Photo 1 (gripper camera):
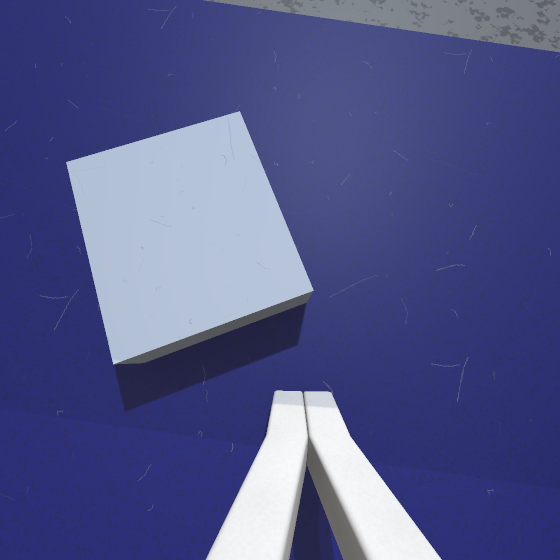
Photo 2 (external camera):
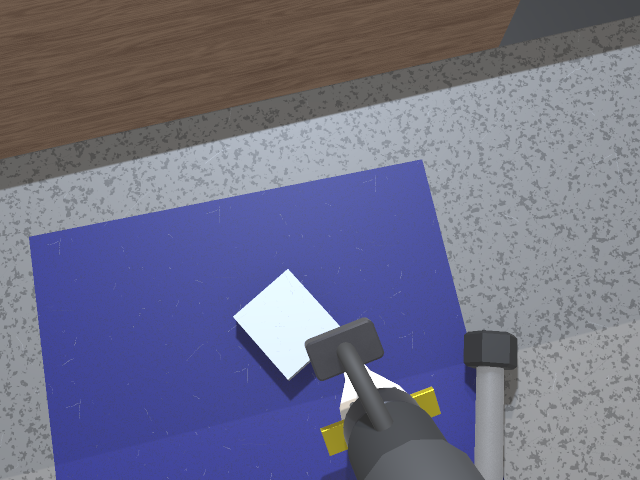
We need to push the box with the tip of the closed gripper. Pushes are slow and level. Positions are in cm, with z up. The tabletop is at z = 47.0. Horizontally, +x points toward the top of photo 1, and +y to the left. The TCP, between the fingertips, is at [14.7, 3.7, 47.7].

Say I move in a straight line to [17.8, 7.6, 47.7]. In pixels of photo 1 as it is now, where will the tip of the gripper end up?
[194, 316]

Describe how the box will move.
It slides, and turns clockwise by about 15° (seen from above).

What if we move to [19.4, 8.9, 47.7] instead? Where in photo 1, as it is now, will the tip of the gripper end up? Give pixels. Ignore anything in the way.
[162, 272]
